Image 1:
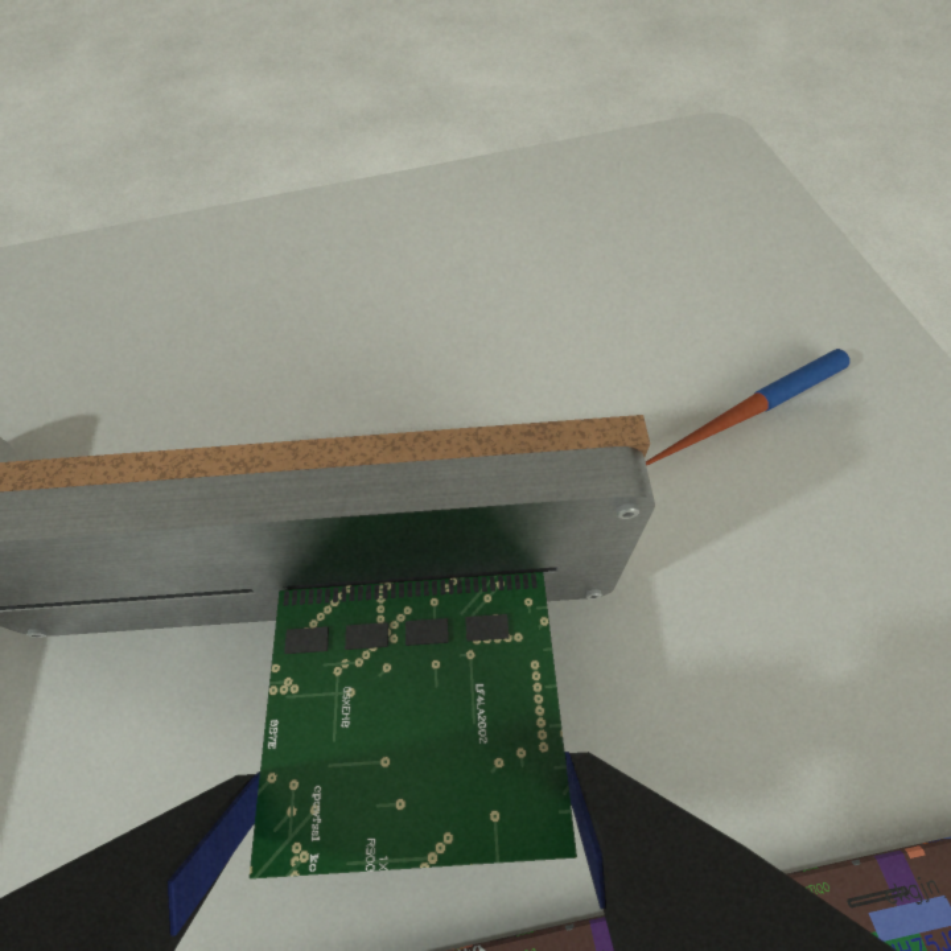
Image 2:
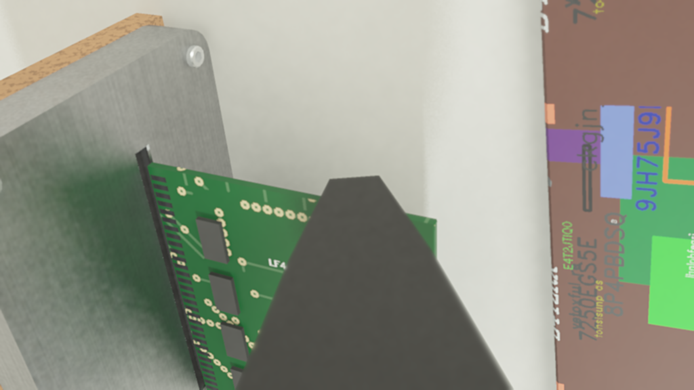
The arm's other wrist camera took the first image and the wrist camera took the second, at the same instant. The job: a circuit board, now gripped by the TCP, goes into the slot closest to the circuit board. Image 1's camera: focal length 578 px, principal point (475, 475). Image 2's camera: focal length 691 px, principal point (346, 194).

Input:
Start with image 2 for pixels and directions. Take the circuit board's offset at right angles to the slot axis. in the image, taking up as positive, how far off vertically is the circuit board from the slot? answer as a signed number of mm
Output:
-1.1 mm
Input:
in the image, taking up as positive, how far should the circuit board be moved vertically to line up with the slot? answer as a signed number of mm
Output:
+1.1 mm
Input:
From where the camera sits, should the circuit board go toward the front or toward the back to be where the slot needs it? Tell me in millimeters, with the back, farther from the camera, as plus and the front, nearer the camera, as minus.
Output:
-2.4 mm
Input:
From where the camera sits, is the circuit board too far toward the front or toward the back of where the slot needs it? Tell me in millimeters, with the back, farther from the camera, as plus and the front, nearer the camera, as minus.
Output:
+2.4 mm
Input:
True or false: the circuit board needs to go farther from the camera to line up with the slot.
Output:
False
